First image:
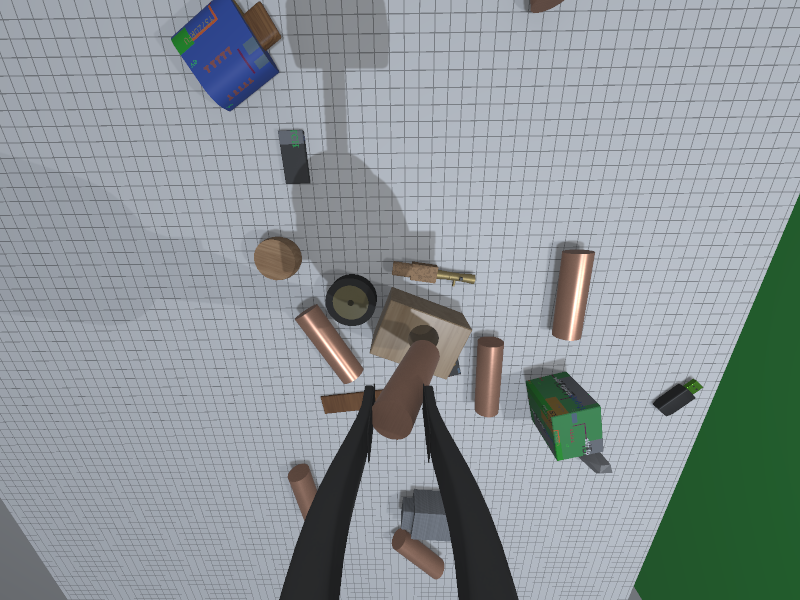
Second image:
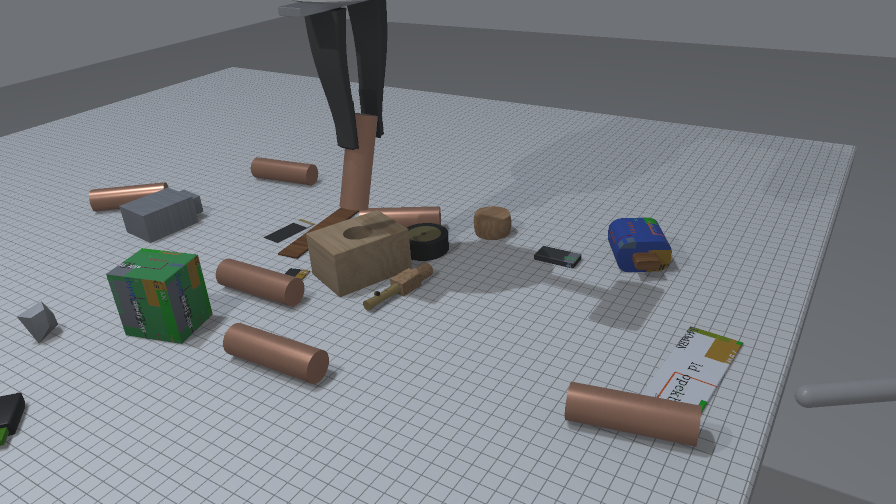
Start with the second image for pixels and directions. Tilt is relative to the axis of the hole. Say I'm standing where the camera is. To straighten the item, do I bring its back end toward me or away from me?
Toward
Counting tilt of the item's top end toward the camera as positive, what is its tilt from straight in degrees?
-13°
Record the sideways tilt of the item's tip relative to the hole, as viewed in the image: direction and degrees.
Left, 12°
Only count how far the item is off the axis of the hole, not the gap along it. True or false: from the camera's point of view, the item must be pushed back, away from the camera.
False
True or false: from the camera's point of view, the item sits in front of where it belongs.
False
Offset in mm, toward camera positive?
-2.4 mm
